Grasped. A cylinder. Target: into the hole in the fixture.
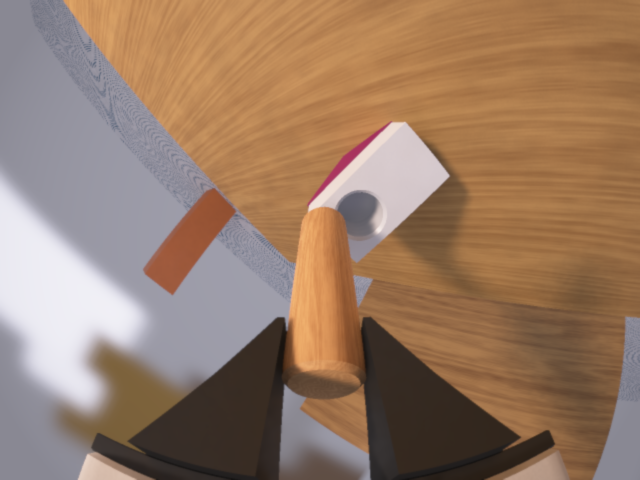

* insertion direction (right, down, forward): [0.00, -0.42, 0.91]
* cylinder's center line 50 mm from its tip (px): [323, 279]
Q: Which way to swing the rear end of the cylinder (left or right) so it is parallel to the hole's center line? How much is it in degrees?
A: right, 2°
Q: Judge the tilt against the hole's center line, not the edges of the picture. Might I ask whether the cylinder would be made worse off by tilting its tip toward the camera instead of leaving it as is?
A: Yes
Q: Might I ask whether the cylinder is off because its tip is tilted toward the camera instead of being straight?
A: Yes
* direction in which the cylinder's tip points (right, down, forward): [0.01, -0.53, 0.85]
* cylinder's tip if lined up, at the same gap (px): [361, 217]
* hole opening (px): [360, 216]
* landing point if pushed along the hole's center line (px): [323, 224]
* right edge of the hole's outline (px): [383, 211]
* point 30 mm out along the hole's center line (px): [369, 235]
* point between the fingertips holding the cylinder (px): [323, 330]
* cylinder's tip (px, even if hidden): [323, 225]
